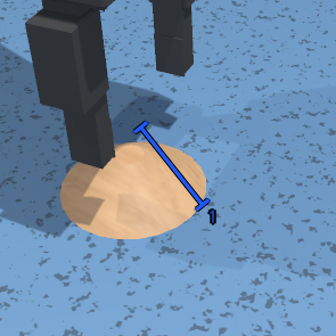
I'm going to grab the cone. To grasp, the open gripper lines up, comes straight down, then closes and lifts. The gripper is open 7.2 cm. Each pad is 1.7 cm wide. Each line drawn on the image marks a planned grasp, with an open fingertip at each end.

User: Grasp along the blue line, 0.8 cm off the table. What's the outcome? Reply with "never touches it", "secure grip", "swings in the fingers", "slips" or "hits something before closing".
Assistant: slips
